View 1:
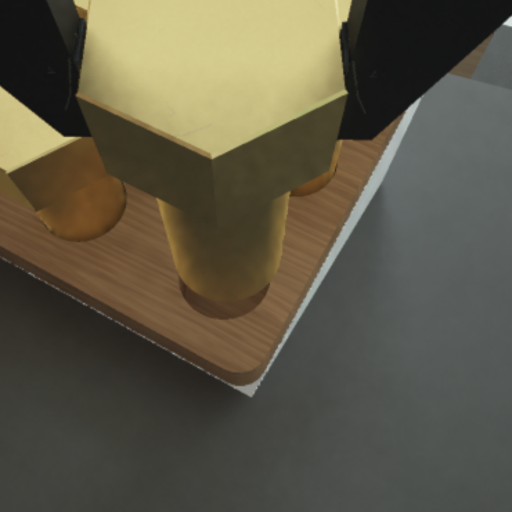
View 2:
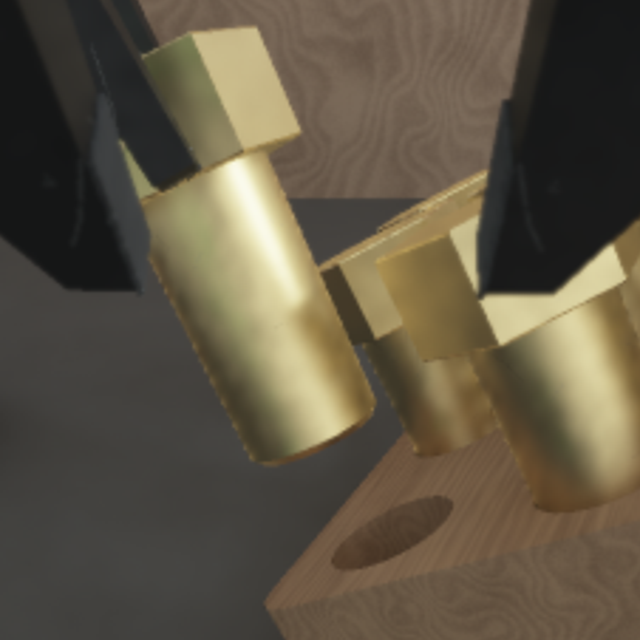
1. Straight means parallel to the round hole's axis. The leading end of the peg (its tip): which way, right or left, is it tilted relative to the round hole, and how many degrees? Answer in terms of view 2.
Left, 3°
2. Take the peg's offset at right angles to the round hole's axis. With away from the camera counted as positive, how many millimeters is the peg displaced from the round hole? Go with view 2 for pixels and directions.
-2 mm
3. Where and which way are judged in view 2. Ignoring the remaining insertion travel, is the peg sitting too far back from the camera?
No.
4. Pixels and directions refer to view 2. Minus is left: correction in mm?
5 mm
